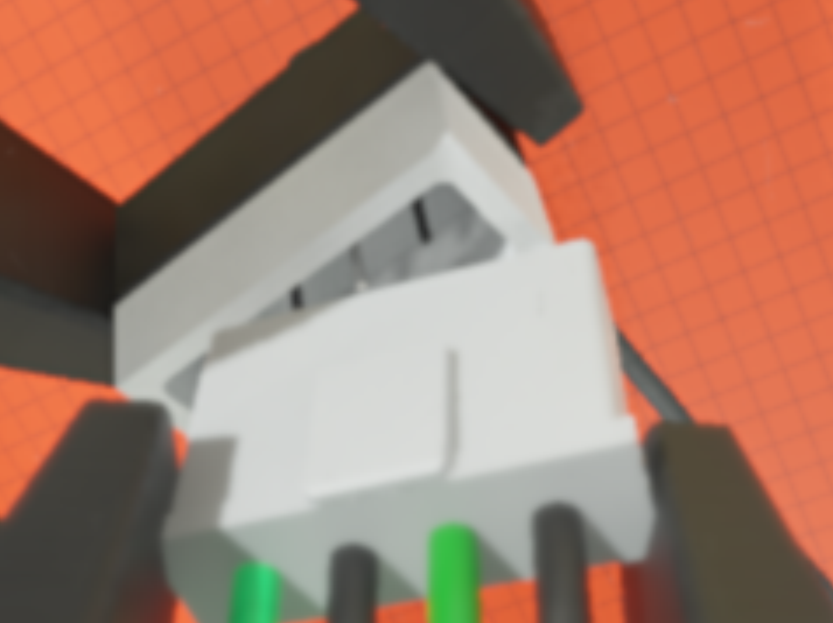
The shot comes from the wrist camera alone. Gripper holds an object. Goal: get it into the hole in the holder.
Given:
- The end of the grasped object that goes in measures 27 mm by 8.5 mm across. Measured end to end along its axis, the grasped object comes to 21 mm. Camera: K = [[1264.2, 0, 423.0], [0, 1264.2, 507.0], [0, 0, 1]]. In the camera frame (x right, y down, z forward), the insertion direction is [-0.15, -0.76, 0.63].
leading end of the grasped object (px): (411, 333)
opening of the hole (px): (333, 322)
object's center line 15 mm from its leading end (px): (406, 480)
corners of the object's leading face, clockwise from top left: (207, 329), (591, 235), (616, 337), (254, 420)
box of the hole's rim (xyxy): [155, 174, 520, 444]
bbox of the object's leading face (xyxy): [207, 235, 616, 420]
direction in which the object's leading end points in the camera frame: [0.02, -0.69, 0.72]
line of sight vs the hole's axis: 42 degrees
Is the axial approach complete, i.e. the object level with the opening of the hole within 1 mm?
no
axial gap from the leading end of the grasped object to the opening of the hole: 0.006 m
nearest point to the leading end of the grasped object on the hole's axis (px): (342, 376)
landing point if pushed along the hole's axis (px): (399, 279)
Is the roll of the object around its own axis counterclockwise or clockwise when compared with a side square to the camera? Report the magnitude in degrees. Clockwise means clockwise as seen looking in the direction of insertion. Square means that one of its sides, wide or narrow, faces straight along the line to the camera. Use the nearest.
19 degrees counterclockwise
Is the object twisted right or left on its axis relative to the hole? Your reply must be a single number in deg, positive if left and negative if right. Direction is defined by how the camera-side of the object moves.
-21
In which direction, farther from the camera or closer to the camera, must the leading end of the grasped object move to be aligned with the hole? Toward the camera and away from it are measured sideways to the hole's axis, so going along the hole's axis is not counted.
farther
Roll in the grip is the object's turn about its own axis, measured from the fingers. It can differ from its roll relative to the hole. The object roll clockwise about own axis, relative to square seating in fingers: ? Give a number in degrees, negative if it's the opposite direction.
-19
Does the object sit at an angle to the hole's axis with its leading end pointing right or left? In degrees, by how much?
9 degrees right
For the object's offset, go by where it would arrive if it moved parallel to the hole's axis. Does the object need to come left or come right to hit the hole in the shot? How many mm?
Left, 5 mm
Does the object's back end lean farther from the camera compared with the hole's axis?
no
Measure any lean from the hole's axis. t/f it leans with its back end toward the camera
true
